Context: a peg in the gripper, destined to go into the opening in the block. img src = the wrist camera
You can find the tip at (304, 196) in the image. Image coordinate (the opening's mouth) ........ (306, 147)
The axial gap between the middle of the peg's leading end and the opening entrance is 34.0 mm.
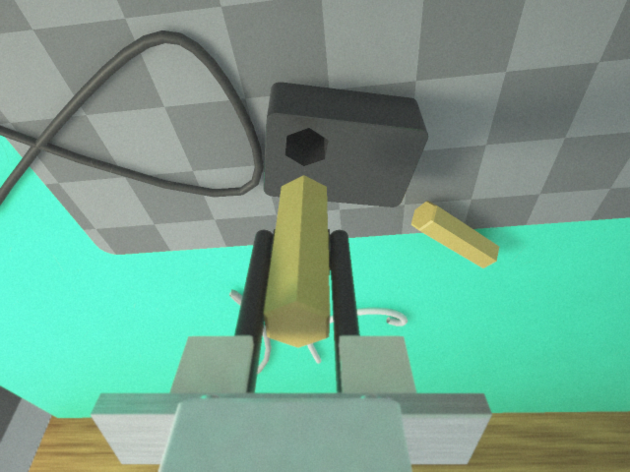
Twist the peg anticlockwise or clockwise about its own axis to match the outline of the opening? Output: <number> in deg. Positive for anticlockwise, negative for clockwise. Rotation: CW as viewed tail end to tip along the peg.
-7
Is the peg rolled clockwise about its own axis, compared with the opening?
no
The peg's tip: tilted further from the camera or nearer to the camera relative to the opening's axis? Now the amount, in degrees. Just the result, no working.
further, 9°
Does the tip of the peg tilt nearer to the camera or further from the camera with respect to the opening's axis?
further
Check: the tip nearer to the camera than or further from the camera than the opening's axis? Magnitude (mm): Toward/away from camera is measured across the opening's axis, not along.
further, 2 mm
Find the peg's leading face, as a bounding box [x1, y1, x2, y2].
[284, 177, 324, 213]
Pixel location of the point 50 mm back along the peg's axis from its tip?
(300, 273)
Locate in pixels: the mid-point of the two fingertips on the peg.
(301, 241)
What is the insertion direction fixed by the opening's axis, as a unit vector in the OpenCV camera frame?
[0.00, -0.76, 0.65]
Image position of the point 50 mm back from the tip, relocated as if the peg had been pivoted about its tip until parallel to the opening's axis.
(302, 287)
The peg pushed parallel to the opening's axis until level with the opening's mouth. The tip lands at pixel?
(305, 150)
